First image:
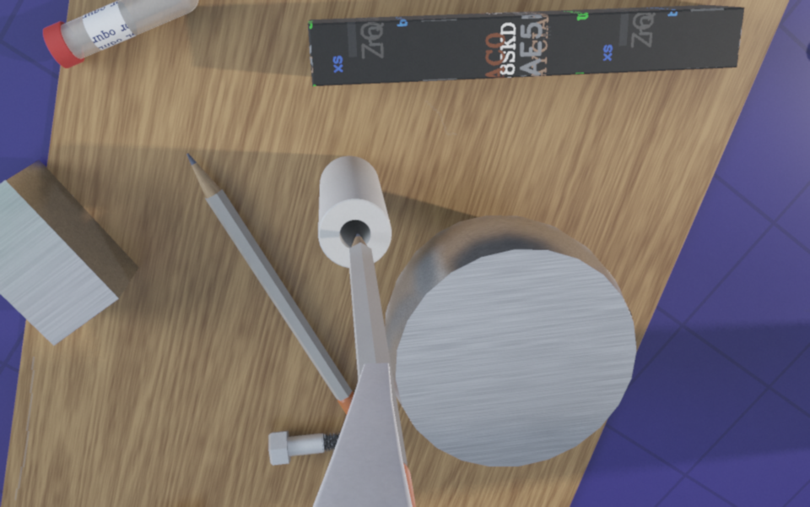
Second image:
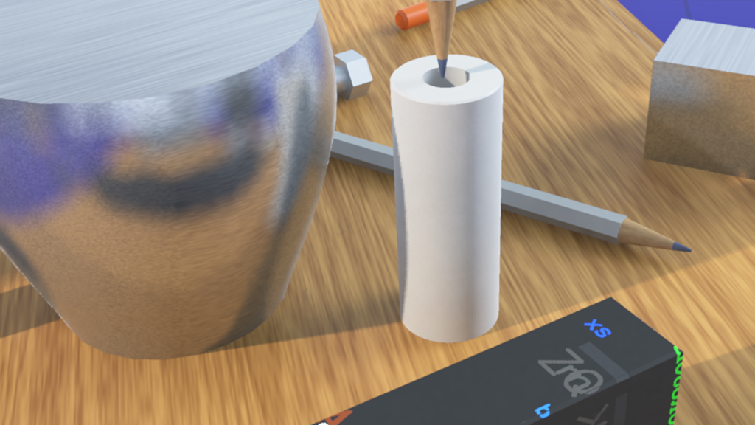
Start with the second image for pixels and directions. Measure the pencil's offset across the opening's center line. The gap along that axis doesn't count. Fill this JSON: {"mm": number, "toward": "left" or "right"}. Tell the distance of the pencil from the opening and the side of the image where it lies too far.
{"mm": 0.7, "toward": "left"}
